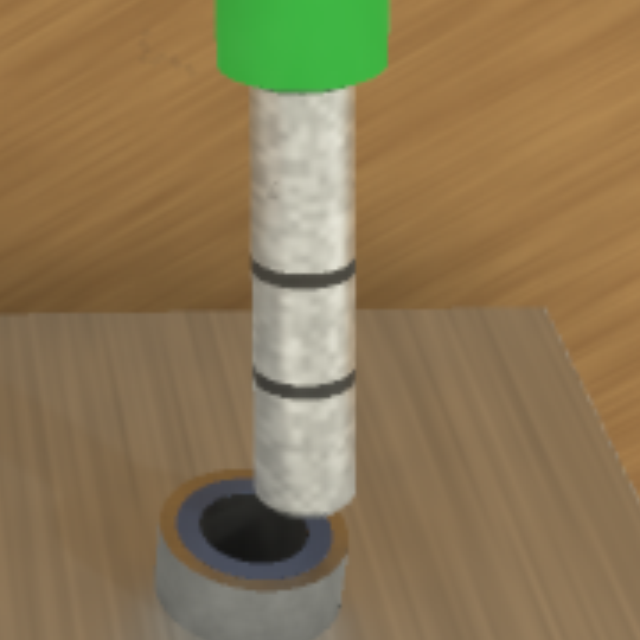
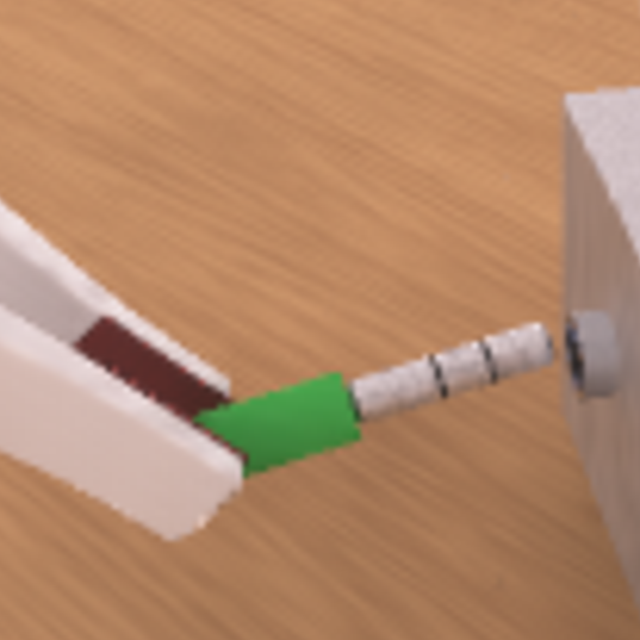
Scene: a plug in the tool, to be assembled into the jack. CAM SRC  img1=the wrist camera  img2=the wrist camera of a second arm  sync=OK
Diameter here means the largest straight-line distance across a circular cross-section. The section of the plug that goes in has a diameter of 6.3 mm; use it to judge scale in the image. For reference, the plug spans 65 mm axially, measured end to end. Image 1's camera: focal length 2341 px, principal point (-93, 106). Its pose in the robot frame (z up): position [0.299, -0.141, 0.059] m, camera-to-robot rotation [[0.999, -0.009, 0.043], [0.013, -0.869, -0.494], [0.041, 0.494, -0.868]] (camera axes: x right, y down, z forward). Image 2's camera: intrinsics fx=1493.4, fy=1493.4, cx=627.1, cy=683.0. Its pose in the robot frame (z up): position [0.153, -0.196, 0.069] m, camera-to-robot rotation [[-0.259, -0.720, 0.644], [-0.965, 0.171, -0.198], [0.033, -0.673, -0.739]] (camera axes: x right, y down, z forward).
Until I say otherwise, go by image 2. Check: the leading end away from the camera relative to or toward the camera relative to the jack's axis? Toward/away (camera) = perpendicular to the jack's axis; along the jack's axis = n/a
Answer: Away
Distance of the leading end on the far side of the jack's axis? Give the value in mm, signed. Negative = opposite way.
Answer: 1.6
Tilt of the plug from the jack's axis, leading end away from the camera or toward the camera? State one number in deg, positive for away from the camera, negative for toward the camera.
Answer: -2
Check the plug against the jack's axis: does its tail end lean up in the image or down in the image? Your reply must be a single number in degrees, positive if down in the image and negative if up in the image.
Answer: 10
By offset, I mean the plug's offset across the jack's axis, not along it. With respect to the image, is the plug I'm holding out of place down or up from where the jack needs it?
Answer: up
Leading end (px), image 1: (305, 501)
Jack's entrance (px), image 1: (253, 528)
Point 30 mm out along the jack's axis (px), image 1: (298, 130)
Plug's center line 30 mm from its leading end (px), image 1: (301, 61)
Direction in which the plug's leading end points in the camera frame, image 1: [0.07, 0.93, 0.35]
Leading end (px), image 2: (549, 342)
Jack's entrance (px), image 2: (574, 357)
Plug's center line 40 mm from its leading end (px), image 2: (282, 427)
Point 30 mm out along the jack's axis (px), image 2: (367, 384)
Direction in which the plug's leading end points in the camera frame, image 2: [0.94, -0.33, 0.12]
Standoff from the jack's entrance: 3.1 mm
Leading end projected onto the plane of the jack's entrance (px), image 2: (570, 339)
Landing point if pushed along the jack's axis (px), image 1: (300, 538)
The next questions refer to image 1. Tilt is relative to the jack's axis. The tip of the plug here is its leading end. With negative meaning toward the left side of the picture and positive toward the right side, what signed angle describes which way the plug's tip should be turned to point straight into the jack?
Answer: -6°
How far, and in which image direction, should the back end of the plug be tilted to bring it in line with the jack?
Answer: 6° to the right
